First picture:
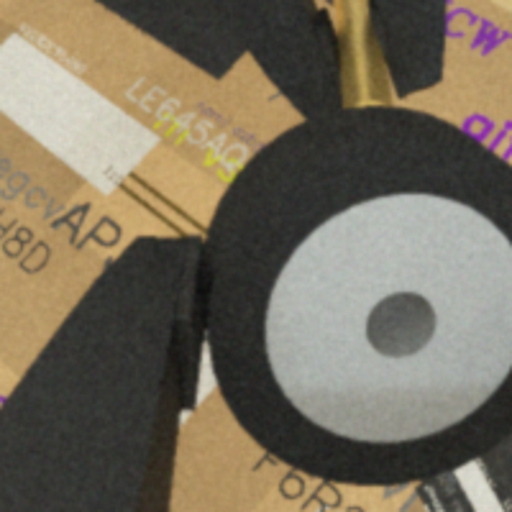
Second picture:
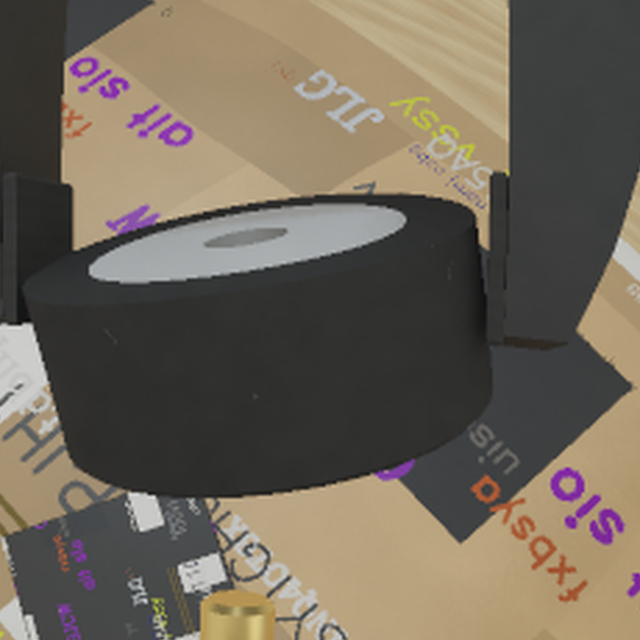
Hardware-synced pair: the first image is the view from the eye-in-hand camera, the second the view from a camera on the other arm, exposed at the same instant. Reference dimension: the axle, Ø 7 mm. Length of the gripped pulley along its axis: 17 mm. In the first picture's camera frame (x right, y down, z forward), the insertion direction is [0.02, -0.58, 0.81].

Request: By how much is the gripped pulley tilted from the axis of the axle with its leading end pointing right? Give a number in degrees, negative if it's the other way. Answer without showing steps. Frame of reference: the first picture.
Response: -10
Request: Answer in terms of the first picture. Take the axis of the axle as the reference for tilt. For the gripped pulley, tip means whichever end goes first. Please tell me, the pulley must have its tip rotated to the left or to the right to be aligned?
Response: To the right.
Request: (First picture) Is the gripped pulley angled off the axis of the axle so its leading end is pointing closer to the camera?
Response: No
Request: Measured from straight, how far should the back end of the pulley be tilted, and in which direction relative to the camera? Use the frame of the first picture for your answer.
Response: 16°, away from the camera
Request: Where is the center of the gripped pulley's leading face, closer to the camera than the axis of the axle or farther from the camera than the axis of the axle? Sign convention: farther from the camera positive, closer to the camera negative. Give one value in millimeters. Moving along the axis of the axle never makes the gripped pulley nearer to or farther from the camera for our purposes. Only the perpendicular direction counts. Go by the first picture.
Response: 11
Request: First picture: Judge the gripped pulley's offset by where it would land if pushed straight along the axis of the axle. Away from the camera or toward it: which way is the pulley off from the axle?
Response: away
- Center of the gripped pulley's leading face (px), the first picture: [368, 269]
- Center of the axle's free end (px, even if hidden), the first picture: [370, 126]
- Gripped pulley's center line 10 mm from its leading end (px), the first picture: [386, 299]
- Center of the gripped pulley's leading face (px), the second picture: [278, 407]
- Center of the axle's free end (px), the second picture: [238, 598]
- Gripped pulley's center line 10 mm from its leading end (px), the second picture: [260, 311]
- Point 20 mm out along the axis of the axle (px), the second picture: [246, 382]
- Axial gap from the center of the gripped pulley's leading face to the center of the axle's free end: 17 mm
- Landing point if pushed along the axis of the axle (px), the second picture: [270, 571]
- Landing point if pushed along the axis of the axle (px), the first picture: [361, 195]
